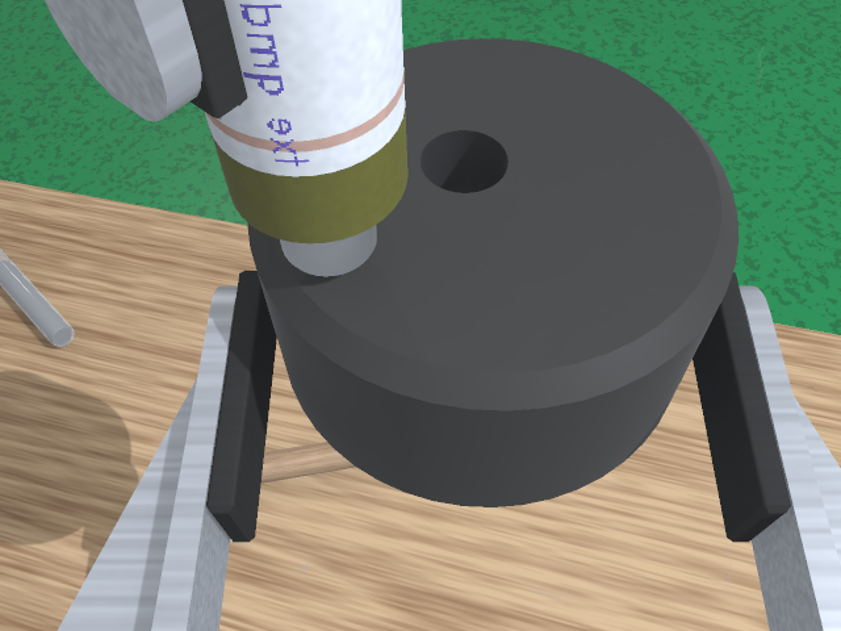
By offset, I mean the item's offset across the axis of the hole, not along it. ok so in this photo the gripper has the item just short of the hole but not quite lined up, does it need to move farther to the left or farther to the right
farther to the right
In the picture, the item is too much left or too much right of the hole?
Too much left
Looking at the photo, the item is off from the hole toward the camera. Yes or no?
Yes
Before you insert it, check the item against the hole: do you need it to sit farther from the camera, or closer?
Farther
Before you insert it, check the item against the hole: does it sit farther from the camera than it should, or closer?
Closer
